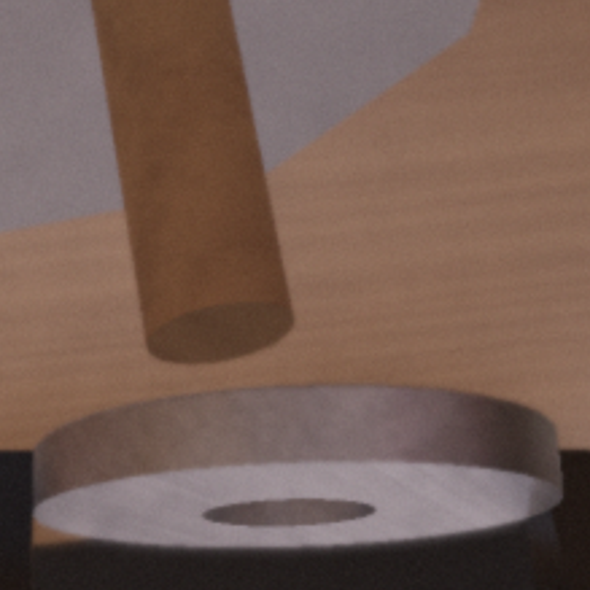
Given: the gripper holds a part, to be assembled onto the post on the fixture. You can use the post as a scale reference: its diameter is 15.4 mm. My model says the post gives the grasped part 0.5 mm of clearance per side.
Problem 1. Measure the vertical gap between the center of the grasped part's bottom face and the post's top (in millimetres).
14.4 mm
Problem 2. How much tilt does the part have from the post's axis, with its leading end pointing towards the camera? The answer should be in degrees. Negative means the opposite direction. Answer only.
4.1
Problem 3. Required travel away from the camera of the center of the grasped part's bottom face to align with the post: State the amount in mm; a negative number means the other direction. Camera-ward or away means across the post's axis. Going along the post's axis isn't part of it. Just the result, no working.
3.4
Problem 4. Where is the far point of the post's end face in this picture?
(226, 360)
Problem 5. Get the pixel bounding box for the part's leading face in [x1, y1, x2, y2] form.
[34, 383, 556, 494]
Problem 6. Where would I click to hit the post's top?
(220, 334)
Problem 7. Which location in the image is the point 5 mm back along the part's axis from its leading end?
(287, 502)
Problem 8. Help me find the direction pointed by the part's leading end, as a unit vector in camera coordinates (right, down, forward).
[0.00, -0.98, 0.20]
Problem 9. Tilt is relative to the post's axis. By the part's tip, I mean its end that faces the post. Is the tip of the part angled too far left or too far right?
Too far right
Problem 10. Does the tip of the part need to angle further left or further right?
Further left
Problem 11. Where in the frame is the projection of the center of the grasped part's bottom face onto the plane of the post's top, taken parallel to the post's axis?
(258, 314)
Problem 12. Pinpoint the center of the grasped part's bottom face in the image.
(285, 450)
